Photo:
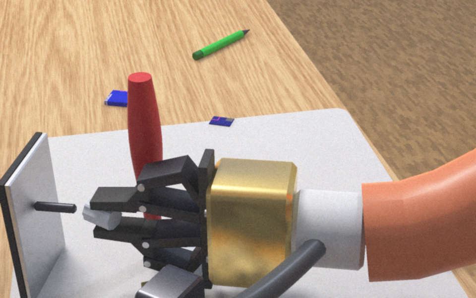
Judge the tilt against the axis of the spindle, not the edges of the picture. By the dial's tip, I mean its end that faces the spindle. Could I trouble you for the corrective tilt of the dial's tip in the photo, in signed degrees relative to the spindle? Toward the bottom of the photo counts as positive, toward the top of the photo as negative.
+16°

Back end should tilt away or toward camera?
away

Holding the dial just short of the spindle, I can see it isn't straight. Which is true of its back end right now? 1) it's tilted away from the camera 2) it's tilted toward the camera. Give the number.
2
